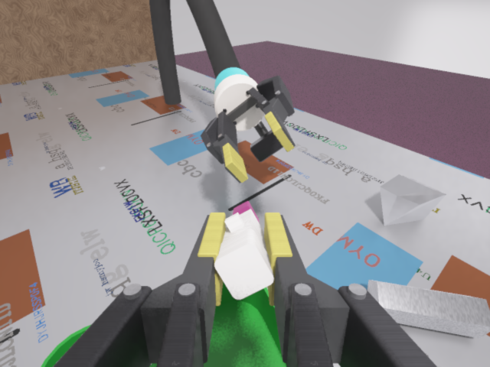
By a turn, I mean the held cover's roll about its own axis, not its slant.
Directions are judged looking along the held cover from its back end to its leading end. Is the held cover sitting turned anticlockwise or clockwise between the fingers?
anticlockwise
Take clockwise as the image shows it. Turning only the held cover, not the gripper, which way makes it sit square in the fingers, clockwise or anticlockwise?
clockwise
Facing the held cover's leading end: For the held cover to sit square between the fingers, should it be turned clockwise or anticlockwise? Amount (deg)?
29° anticlockwise
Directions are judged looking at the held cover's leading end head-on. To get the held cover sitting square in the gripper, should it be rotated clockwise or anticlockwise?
anticlockwise
